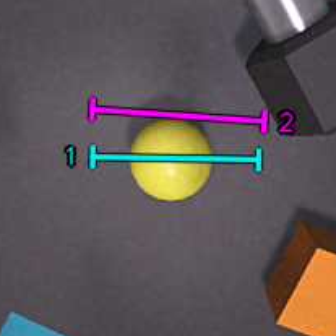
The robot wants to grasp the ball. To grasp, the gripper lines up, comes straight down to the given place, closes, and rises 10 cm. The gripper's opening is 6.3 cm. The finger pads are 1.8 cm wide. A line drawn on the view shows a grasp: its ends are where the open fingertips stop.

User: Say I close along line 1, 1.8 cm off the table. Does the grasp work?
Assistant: Yes.
